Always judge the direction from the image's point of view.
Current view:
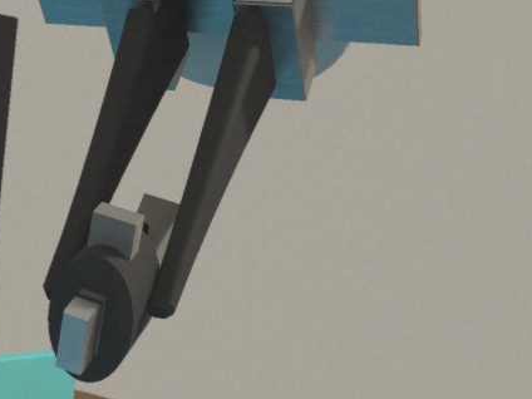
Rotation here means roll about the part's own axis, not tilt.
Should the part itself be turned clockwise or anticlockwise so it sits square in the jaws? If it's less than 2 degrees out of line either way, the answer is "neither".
Anticlockwise
